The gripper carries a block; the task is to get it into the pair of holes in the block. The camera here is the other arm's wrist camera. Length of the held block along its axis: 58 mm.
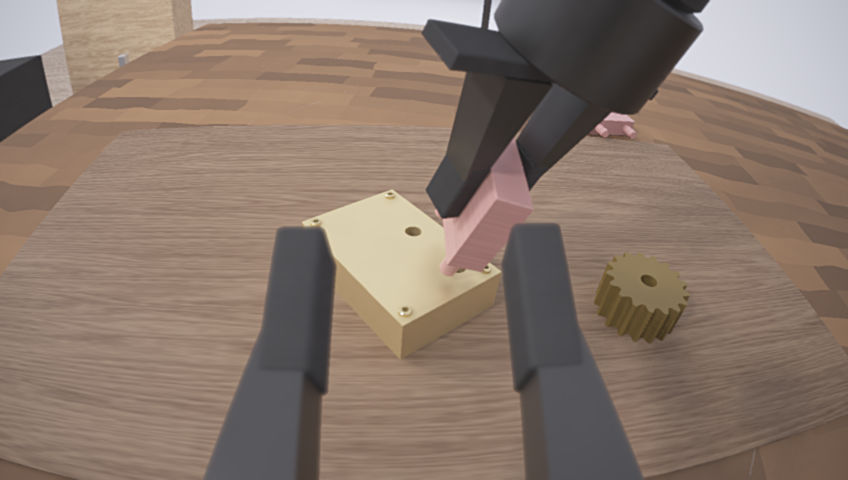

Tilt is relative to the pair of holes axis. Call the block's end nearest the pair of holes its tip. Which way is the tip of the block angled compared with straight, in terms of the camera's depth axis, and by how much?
Away from the camera, 11°
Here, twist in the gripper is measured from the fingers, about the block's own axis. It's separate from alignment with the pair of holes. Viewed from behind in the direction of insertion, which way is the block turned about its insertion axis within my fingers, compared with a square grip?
Clockwise
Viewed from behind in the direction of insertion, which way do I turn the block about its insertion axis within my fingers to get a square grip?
Anticlockwise
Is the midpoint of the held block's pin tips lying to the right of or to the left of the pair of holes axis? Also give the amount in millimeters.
Right, 4.3 mm
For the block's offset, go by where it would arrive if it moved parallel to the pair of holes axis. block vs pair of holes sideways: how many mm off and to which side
4.3 mm, right
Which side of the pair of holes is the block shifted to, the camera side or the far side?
The camera side, 4.6 mm.
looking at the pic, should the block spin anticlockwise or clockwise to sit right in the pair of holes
anticlockwise
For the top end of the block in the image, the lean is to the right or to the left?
right
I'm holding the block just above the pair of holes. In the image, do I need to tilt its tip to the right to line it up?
Yes
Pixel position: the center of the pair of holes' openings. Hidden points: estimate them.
[434, 248]
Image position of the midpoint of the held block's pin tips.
[444, 240]
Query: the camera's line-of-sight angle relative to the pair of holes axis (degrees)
52°
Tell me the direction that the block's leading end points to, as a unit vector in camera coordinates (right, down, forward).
[-0.38, 0.59, 0.71]
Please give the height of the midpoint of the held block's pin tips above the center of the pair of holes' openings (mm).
8.8 mm
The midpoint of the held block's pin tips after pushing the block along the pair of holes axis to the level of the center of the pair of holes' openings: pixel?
[442, 255]
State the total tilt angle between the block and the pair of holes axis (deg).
22°
